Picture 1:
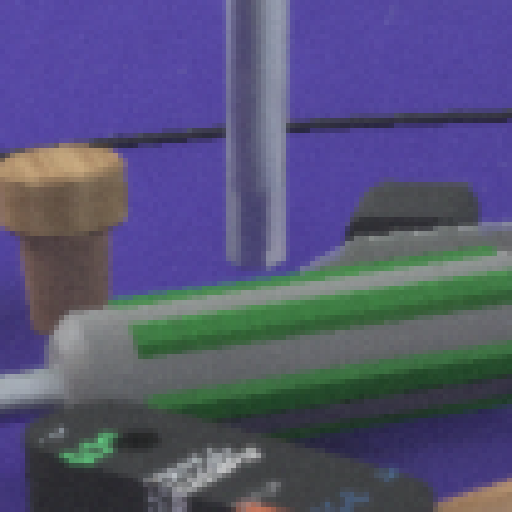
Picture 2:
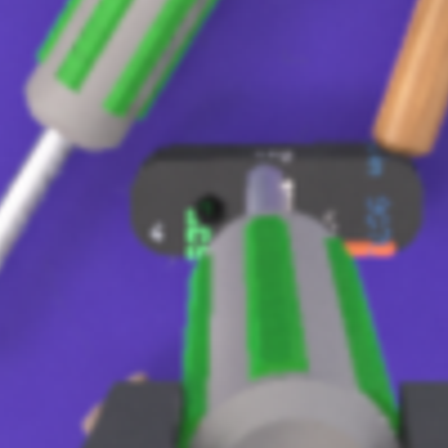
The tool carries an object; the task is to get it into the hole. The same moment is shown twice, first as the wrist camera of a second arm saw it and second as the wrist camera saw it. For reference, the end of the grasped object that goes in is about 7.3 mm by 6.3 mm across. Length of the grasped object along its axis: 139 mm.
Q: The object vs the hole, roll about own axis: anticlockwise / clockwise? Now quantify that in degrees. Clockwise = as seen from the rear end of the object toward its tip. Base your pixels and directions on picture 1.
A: Can't tell exactly from this view: somewhere between 20° clockwise and 10° anticlockwise. I'd look again from closer, or from another side.
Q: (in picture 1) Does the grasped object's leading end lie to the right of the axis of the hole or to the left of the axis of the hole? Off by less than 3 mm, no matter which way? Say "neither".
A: Right
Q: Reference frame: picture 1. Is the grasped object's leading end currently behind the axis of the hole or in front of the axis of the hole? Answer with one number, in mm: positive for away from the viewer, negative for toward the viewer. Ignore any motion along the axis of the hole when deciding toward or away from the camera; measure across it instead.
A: 1.3
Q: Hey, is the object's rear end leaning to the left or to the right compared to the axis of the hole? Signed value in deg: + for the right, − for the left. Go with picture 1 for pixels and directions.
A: 2
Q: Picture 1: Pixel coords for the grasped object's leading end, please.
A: (255, 262)
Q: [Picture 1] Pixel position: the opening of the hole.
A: (137, 440)
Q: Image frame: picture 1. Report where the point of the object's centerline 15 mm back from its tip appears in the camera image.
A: (256, 145)
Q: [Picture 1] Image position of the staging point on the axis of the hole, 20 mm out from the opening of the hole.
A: (129, 295)
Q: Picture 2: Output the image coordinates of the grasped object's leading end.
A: (265, 181)
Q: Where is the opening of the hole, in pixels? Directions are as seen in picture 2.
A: (210, 210)
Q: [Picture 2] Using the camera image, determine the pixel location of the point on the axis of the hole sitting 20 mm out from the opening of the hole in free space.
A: (205, 236)
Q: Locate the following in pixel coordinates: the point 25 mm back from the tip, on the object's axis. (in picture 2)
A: (268, 214)
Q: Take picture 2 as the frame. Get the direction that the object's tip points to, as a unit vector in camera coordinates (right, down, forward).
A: [0.03, -0.28, 0.96]
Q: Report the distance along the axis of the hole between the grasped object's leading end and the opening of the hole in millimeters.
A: 23.2 mm
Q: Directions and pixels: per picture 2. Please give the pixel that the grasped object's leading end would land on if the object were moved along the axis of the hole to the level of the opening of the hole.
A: (266, 155)
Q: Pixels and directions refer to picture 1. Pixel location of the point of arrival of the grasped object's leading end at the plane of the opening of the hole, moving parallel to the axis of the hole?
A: (259, 431)
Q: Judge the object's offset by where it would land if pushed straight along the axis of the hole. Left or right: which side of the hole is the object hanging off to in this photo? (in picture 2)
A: right
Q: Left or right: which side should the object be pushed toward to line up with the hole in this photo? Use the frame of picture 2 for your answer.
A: left
